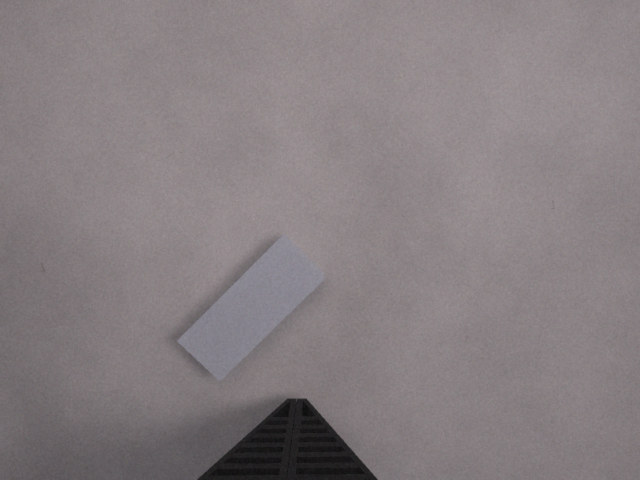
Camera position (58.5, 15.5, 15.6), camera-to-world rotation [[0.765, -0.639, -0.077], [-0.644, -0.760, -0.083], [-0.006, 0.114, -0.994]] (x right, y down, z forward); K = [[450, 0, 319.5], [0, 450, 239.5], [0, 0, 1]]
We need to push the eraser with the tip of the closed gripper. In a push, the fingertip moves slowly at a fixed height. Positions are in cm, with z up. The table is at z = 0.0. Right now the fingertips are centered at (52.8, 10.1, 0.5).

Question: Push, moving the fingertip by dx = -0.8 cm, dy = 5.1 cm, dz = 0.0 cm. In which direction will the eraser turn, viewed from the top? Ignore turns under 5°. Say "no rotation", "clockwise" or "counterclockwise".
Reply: clockwise

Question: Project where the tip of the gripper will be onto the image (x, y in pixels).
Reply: (183, 317)

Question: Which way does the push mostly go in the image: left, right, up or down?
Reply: left

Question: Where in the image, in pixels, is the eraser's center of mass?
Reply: (252, 306)
